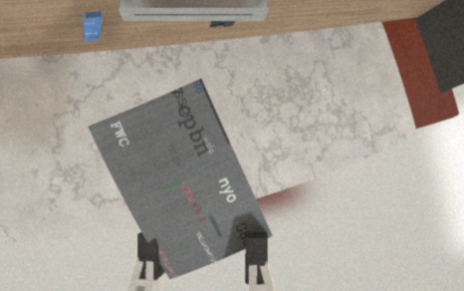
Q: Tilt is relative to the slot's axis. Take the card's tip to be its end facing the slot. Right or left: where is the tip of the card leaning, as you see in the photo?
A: left

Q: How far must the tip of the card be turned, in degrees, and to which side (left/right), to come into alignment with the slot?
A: 25 degrees, right

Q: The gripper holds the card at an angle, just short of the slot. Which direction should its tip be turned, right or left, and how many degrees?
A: Right, 25 degrees

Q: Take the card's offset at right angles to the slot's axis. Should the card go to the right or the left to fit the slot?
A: It should go to the right.

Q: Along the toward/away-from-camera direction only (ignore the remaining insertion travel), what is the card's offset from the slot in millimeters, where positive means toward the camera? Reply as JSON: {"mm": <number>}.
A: {"mm": -4.2}

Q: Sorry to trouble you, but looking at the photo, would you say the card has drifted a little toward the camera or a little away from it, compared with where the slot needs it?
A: away

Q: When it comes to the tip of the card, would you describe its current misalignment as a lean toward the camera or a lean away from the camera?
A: Toward
